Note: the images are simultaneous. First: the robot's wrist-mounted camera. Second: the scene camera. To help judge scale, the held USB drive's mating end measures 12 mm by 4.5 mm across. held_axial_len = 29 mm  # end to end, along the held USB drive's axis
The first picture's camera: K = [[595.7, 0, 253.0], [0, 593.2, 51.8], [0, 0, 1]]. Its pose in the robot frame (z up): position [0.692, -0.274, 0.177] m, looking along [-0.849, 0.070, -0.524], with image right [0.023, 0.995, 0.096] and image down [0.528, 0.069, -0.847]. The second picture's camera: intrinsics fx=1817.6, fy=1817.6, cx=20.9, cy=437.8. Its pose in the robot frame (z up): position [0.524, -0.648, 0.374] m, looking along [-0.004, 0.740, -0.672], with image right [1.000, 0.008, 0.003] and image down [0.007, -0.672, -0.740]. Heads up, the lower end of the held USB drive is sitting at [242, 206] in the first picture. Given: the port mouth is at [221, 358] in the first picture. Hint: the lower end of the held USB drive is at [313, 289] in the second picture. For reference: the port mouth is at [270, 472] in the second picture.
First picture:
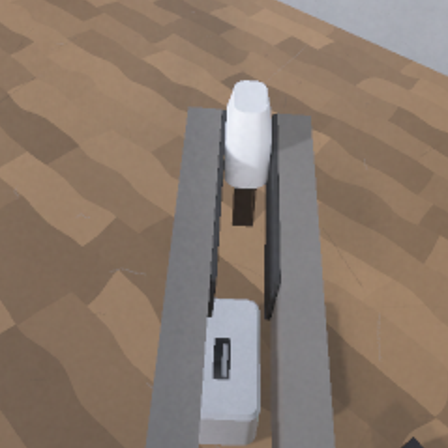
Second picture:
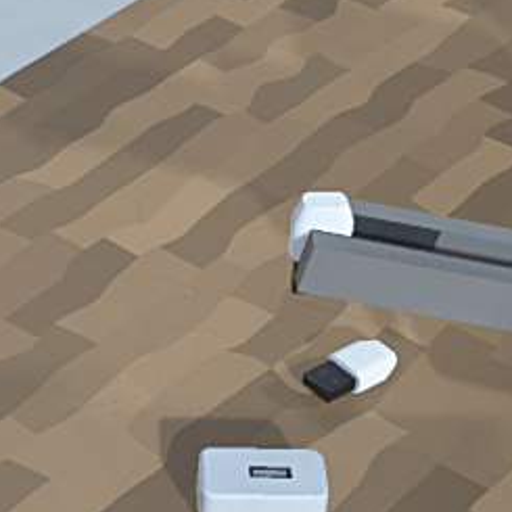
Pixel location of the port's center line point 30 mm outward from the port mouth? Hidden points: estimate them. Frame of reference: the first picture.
[229, 291]

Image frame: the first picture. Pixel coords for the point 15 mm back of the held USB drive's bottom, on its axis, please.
[246, 153]

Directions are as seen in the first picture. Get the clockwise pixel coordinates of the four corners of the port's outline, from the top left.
[214, 337], [231, 338], [229, 380], [212, 379]

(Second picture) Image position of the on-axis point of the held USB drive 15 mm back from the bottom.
[319, 244]

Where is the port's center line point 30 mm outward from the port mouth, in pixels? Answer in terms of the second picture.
[280, 393]

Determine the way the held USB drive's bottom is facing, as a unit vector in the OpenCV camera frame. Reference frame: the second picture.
[0.02, 0.72, 0.70]

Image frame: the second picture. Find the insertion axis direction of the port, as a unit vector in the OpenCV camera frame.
[0.00, 0.74, 0.67]

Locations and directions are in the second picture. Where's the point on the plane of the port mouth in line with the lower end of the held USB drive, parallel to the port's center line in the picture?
[288, 472]

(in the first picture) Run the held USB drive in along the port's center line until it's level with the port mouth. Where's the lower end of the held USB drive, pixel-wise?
[222, 376]

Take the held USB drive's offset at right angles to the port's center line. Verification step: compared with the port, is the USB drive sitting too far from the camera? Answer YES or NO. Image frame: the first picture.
NO

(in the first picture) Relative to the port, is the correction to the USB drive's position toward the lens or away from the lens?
Away from the lens

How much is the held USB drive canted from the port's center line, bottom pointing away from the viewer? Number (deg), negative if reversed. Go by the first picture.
-1

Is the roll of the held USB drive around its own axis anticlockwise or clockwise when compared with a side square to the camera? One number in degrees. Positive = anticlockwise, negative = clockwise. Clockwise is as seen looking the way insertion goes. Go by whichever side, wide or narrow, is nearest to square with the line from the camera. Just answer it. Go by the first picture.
3

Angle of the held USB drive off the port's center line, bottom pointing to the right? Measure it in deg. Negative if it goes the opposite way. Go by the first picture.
2

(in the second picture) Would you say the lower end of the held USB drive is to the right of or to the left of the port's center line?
Right

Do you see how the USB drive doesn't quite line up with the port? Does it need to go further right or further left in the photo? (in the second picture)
It needs to go further left.

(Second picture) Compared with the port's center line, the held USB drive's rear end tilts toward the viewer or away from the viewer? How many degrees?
2° toward

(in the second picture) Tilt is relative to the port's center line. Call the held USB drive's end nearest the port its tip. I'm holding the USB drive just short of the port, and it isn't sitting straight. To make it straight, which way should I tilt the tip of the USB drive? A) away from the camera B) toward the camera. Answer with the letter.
B

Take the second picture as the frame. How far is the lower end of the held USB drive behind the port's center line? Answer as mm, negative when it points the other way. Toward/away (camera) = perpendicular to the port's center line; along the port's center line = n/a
1
